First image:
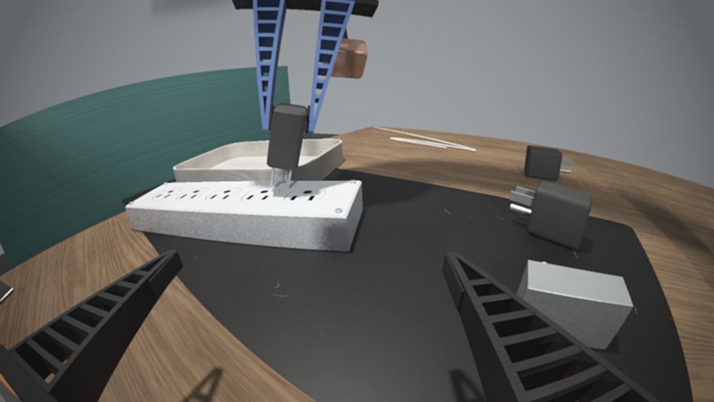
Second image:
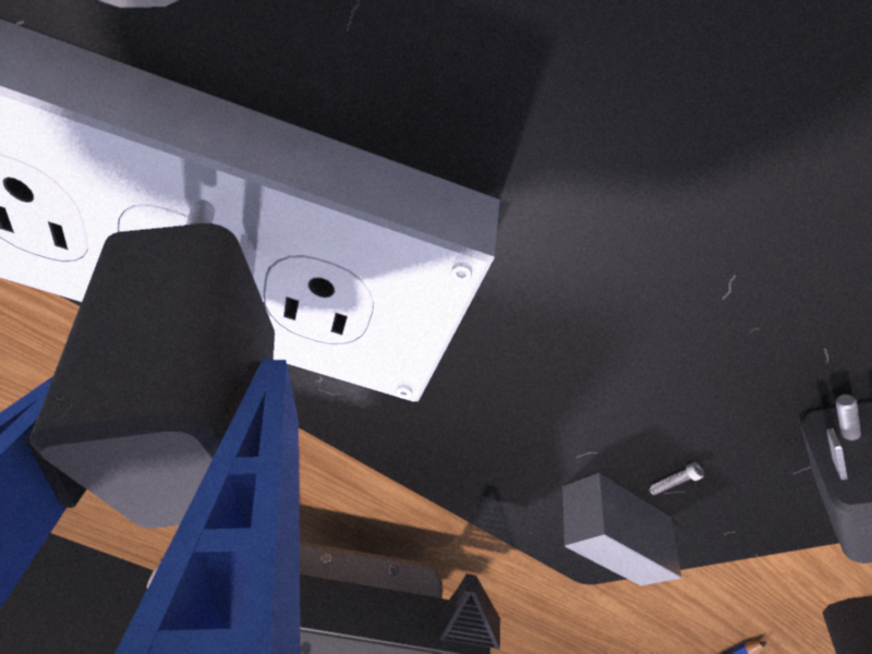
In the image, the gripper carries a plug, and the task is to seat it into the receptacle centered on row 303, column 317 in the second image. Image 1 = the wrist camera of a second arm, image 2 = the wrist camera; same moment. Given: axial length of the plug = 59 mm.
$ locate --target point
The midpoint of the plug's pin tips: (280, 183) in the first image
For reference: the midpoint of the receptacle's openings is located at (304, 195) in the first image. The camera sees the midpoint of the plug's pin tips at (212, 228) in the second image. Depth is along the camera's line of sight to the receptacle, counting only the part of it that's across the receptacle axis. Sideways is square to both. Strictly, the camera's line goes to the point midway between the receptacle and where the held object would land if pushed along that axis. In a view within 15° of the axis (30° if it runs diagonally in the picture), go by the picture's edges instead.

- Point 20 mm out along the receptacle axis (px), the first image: (301, 167)
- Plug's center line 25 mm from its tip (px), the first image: (284, 152)
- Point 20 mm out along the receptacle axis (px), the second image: (292, 364)
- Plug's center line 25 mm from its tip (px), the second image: (195, 315)
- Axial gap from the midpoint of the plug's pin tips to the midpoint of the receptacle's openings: 2.6 mm
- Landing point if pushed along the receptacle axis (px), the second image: (217, 221)
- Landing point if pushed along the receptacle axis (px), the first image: (281, 186)
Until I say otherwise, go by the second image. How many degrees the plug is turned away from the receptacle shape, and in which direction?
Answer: 19° counterclockwise
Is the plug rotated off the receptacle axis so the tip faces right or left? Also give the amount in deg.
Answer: Left, 16 degrees
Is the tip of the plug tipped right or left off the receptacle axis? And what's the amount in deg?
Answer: Left, 16 degrees
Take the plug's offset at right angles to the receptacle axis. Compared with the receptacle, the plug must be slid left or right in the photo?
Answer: Right
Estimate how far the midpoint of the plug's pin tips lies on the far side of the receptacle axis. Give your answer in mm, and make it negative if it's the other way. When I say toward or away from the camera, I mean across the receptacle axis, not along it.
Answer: -8.8
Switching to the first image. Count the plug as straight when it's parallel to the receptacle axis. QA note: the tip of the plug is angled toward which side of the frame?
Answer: Left
